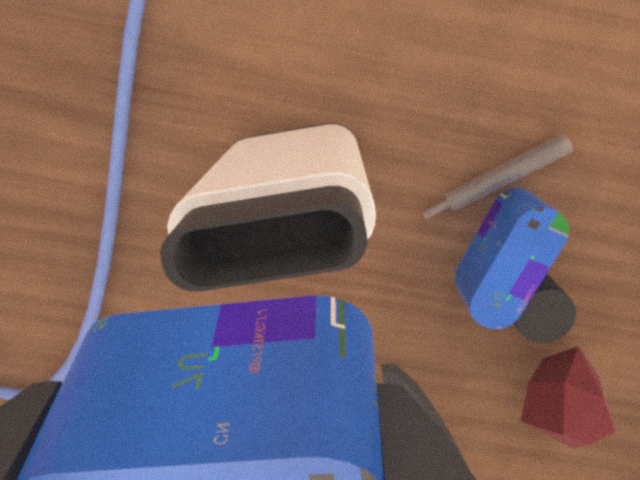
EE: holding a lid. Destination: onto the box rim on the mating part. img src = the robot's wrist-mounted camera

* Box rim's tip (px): x=263, y=249
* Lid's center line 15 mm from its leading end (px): x=215, y=406
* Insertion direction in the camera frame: [0.02, -0.33, 0.94]
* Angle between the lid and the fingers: 0°
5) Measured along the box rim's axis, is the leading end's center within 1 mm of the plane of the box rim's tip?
No
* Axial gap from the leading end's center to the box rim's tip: 0.0335 m
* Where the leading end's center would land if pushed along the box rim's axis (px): x=249, y=279
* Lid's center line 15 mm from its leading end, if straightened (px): x=213, y=387
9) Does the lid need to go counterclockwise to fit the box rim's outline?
Yes
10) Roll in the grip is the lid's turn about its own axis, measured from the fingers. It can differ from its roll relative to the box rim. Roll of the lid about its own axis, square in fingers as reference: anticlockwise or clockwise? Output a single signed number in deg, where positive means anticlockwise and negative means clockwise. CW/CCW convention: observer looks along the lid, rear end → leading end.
8
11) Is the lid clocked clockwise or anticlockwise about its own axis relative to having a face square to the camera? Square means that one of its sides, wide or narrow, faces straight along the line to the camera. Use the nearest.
Anticlockwise
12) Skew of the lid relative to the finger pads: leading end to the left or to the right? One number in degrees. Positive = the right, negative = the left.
0
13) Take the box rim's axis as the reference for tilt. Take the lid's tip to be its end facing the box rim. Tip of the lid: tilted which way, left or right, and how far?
6° to the left
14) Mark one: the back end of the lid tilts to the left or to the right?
right
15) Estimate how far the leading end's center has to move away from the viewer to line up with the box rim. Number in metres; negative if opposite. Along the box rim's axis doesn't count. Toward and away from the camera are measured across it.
-0.0093
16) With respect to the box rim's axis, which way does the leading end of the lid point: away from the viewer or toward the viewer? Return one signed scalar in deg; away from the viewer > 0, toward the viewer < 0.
-17
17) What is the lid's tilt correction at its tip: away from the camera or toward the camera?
The tip needs 17° away from the camera.
